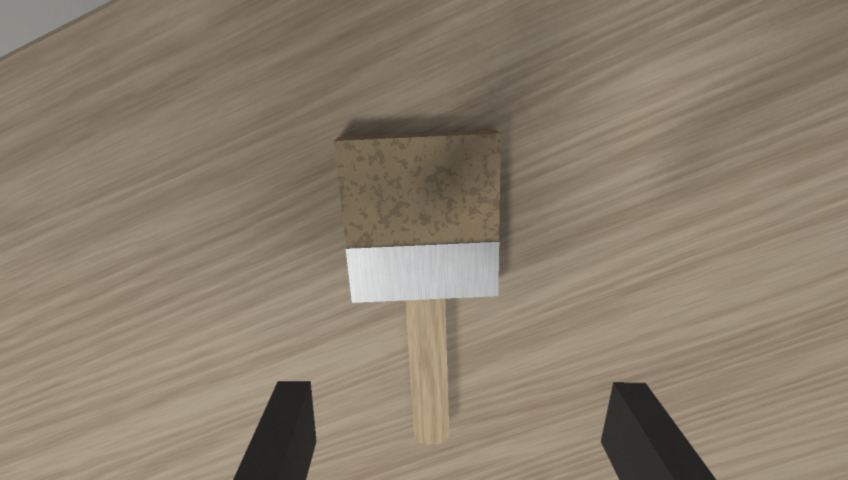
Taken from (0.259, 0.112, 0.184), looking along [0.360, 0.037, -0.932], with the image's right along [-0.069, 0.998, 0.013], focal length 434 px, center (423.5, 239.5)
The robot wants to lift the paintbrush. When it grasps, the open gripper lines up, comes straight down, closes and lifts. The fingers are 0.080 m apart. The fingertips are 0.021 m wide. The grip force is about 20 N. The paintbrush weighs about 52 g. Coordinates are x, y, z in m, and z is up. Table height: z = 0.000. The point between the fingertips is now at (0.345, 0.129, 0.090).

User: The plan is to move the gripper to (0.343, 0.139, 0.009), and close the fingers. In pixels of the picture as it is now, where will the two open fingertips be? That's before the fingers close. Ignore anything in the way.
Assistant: (377, 275) and (555, 277)

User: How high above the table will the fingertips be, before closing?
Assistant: 0.009 m

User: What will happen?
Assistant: A finger hits the paintbrush on the way in.

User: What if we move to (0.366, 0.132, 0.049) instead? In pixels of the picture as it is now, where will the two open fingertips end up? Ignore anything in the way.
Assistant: (347, 375) and (558, 376)

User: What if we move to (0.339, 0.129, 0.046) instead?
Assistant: (341, 307) and (560, 309)

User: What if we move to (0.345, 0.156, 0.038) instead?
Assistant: (415, 315) and (620, 316)

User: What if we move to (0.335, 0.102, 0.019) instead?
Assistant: (284, 263) and (477, 265)

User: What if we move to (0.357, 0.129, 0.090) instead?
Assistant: (315, 443) and (595, 443)

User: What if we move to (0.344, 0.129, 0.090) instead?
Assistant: (314, 405) and (606, 405)

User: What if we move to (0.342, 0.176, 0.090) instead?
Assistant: (487, 406) and (774, 407)
